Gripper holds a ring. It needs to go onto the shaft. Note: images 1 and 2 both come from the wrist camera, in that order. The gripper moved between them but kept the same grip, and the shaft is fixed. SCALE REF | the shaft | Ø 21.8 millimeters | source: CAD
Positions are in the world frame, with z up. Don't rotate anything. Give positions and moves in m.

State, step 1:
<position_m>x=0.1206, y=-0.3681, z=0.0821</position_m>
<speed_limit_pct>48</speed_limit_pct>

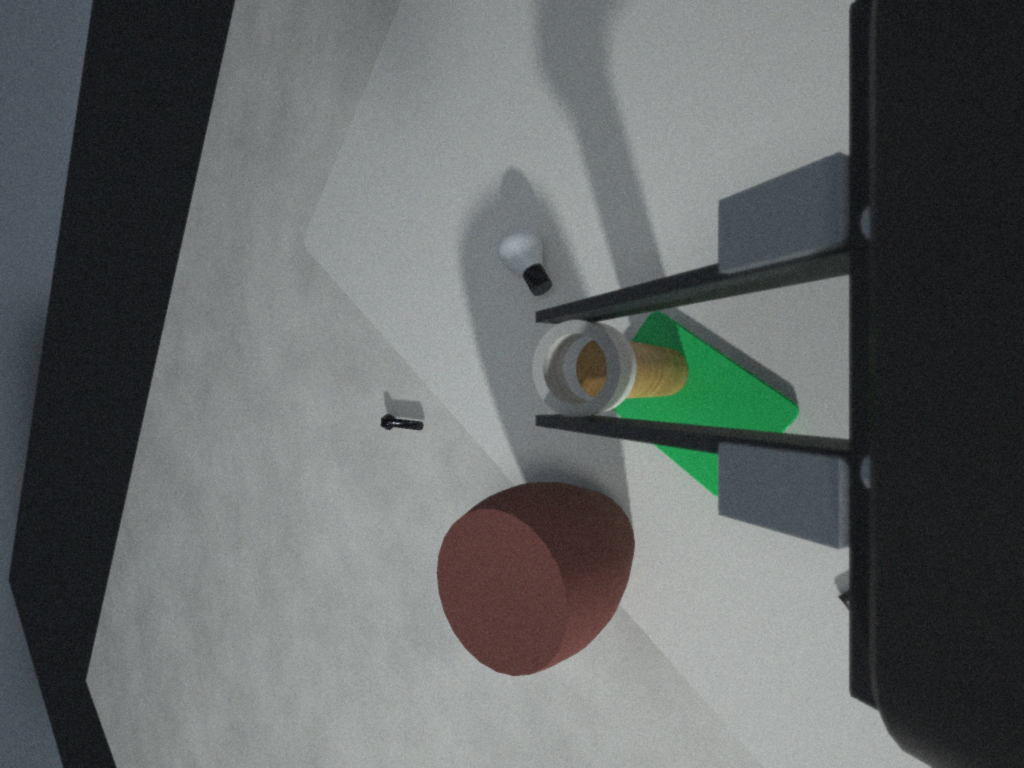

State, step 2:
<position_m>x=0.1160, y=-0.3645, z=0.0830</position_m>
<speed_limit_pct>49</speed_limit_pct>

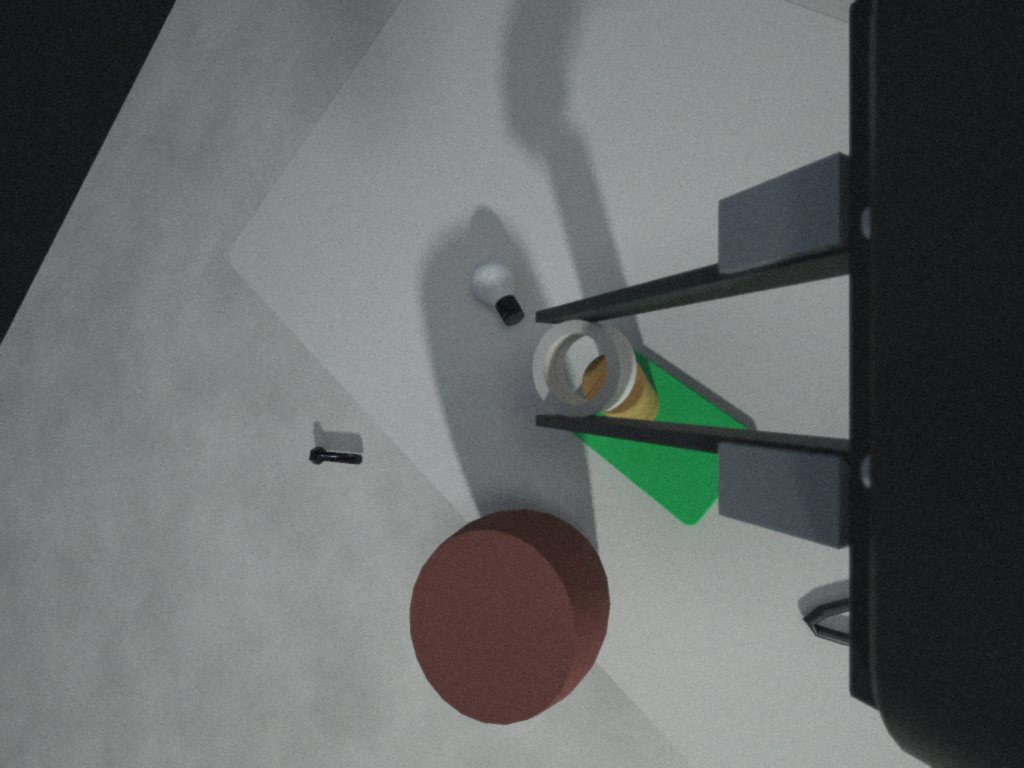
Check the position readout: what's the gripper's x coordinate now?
0.1160 m

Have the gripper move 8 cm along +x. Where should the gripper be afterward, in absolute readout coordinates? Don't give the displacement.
x=0.1960, y=-0.3645, z=0.0830
